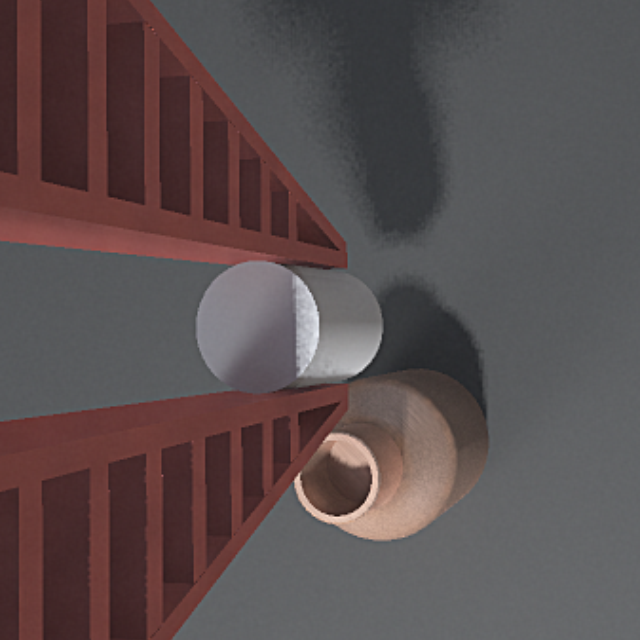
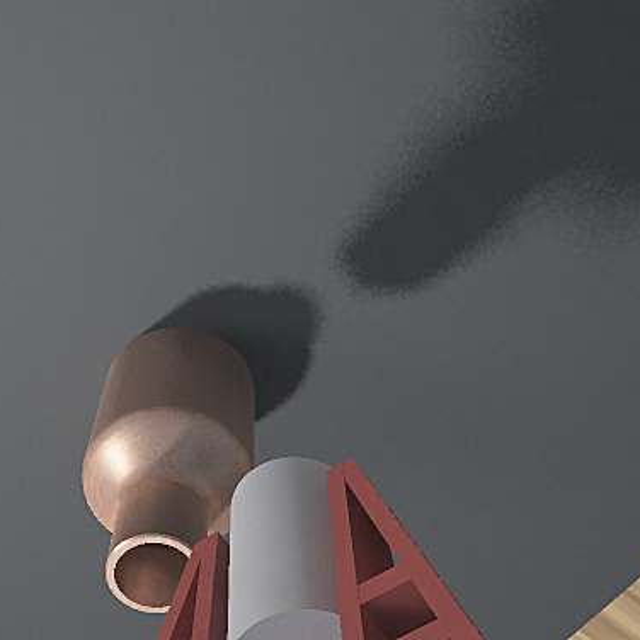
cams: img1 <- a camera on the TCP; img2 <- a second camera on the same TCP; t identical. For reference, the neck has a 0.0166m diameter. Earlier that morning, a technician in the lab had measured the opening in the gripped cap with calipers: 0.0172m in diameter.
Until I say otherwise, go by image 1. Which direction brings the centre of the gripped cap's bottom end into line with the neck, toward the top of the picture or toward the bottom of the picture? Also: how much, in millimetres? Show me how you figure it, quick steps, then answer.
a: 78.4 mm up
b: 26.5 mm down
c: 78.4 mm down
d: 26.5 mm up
Leading end at [330, 326], neck at [335, 478]
Gap along the axis ≈ 1.5 mm
Pushed straight on, it lands at [333, 326]
Its miss has a component of 148.3 px toward the top of the picture
Scale that way ≈ 5.6 px/mm
Offset = 148.3 / 5.6 = 26.5 mm
So: b
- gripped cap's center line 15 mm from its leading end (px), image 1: [294, 326]
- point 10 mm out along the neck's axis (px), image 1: [313, 488]
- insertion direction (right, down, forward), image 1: [0.20, 0.01, 0.98]
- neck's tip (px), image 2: [154, 575]
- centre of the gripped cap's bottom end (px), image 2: [293, 507]
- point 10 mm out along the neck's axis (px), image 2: [147, 628]
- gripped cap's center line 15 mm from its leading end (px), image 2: [298, 585]
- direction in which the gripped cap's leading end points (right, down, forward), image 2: [0.00, -0.30, 0.96]
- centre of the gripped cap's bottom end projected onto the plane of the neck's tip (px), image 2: [292, 501]
